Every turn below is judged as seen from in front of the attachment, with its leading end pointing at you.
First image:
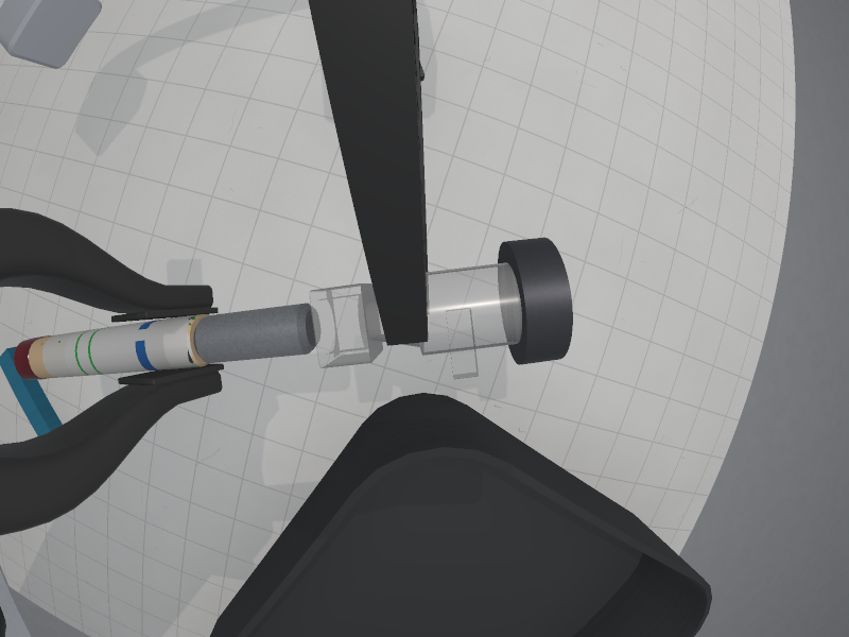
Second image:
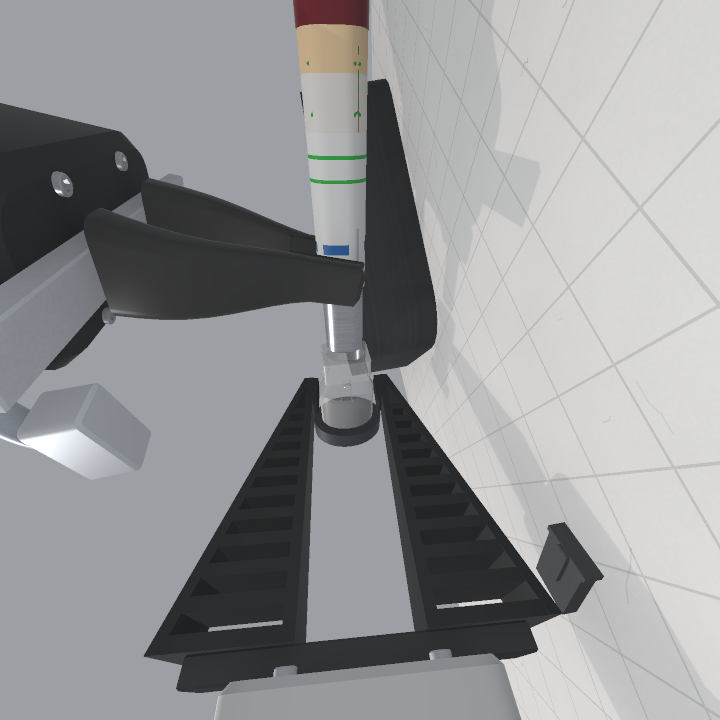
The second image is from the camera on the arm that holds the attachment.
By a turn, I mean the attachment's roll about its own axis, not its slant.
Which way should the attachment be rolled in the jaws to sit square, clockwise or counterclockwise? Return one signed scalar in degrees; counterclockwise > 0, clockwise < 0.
-5
